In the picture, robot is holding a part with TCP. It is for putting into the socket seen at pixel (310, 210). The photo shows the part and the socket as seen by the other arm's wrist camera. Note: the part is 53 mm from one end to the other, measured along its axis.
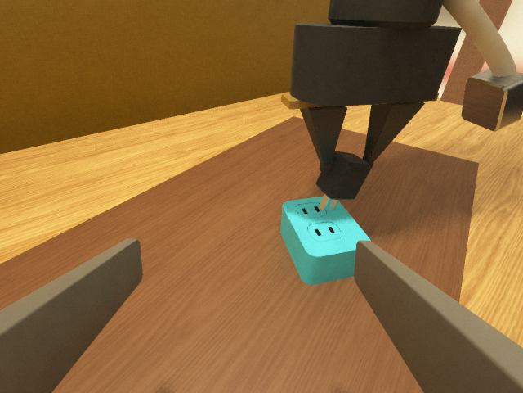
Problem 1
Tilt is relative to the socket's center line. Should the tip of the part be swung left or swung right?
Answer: It should be swung right.

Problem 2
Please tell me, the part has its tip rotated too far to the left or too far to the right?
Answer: Too far to the left.

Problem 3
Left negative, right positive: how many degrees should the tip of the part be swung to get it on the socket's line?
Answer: 13°

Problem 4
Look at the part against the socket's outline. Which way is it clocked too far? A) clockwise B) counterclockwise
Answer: B

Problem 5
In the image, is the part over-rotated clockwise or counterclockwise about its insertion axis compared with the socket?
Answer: counterclockwise

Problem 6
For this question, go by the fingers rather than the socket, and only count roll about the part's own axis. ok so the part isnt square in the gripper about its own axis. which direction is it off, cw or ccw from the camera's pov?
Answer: ccw

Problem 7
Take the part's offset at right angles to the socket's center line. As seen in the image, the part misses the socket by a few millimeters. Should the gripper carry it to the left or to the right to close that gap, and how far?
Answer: To the left, 13.5 mm

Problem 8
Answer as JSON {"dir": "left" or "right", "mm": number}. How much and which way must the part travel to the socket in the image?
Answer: {"dir": "left", "mm": 13.5}

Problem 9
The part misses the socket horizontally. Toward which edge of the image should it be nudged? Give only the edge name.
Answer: left

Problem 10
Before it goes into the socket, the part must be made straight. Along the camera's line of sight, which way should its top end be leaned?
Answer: Toward the camera

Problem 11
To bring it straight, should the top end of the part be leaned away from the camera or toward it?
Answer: Lean it 11 degrees toward the camera.

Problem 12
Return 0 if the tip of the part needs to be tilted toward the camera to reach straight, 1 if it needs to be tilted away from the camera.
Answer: 1
